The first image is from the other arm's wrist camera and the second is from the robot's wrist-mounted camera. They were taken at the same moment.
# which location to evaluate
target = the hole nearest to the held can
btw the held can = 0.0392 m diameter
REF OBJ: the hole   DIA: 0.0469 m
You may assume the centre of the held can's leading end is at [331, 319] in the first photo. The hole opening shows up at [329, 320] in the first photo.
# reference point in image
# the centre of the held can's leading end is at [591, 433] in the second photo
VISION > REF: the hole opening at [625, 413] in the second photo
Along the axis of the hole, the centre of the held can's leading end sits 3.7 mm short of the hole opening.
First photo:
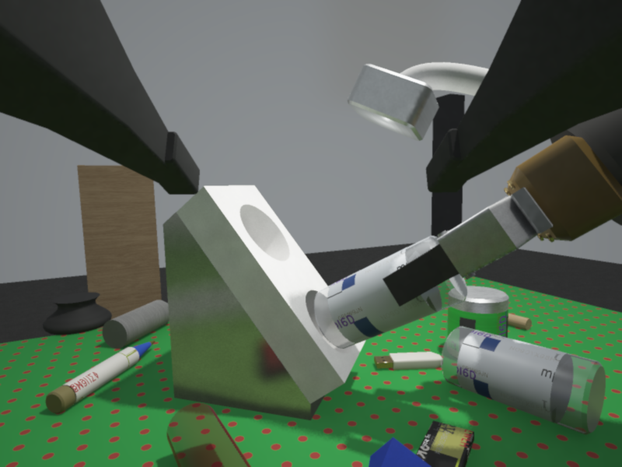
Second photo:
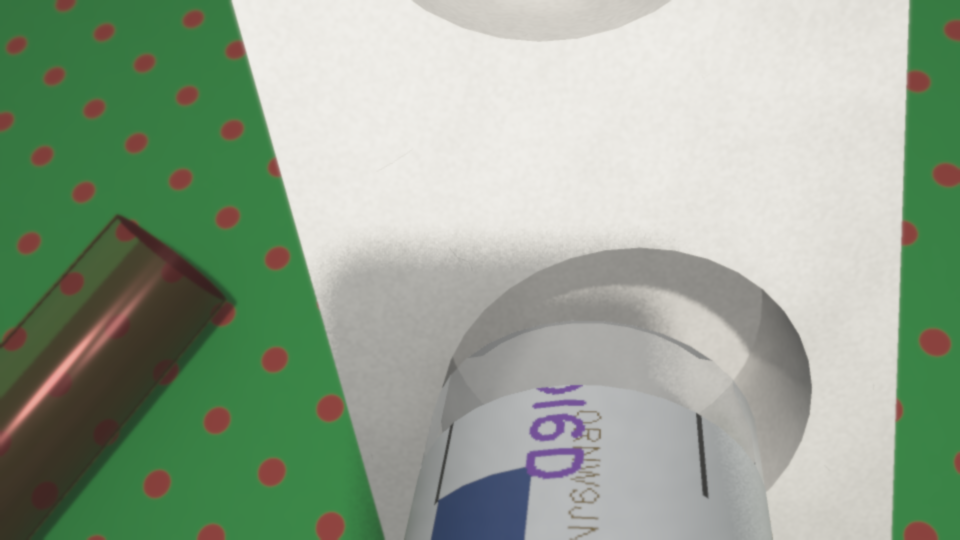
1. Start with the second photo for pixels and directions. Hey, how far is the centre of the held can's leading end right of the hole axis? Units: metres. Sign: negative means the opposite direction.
-0.0046
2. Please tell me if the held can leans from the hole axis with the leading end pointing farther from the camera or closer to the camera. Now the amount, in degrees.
7 deg closer
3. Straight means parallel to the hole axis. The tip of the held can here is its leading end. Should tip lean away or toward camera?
away
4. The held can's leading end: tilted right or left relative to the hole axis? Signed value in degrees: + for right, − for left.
9
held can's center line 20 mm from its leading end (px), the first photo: [357, 307]
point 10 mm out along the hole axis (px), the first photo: [341, 312]
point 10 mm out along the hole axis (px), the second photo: [636, 464]
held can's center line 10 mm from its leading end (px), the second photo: [588, 496]
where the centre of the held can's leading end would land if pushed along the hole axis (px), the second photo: [588, 415]
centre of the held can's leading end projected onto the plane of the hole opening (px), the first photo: [327, 322]
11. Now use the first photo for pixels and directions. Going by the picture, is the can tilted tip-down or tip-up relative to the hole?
tip-up
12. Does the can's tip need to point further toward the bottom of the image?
Yes
